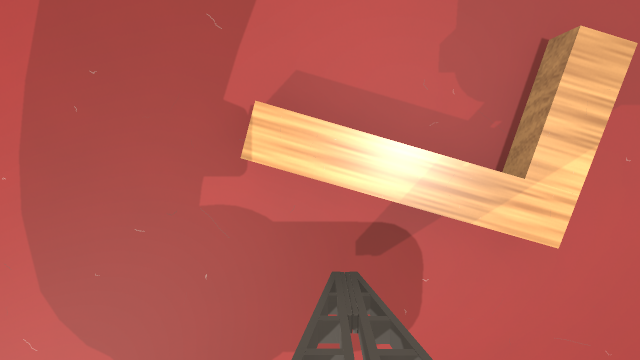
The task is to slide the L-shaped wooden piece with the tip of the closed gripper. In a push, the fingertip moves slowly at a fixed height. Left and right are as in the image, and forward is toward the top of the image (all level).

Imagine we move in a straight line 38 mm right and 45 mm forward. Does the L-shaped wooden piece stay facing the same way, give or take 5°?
Yes.

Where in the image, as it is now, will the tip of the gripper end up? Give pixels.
(446, 166)
